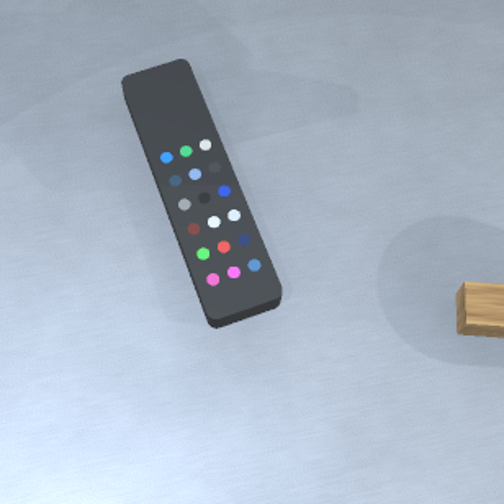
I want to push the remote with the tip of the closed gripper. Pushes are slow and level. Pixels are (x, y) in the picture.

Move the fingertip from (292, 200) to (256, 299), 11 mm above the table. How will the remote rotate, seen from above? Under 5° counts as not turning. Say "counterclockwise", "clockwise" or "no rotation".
clockwise
